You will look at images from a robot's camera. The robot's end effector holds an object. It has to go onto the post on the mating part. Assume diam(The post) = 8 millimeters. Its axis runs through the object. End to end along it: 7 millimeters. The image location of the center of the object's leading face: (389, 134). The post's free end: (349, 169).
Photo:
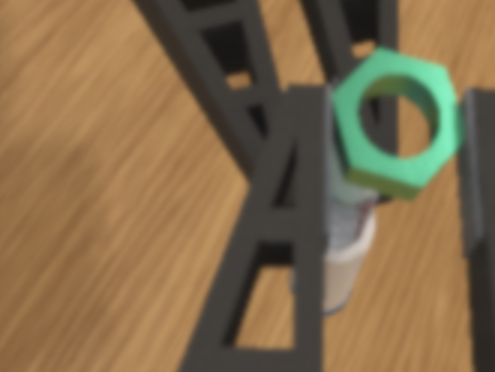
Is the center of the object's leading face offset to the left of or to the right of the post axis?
right
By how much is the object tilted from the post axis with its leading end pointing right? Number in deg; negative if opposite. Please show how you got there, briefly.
Leading end at (389, 134)
10 mm back along its center line: (404, 104)
If it were straight, that would be at (399, 104)
The difference has a component of 4.6 px right
At about 9.97 px/mm, that's 4.6 / 9.97 = 0.5 mm
Its rear end leans asin(0.5 / 10) = 3° that way, so its leading end points left
Answer: -3
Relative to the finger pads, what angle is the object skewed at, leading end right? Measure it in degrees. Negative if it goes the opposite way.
-4
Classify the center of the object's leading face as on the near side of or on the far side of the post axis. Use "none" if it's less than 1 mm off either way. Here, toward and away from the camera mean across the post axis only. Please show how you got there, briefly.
Leading end at (389, 134), post at (349, 169)
Gap along the axis ≈ 5.4 mm
Pushed straight on, it lands at (384, 148)
Its miss has a component of 32.2 px to the far side
Scale that way ≈ 8.94 px/mm
Offset = 32.2 / 8.94 = 3.6 mm
Answer: far side
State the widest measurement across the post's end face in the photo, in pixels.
71 px
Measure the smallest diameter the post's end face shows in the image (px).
67 px
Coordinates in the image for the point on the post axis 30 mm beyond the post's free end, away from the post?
(374, 77)
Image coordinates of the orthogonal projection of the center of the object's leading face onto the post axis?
(353, 156)
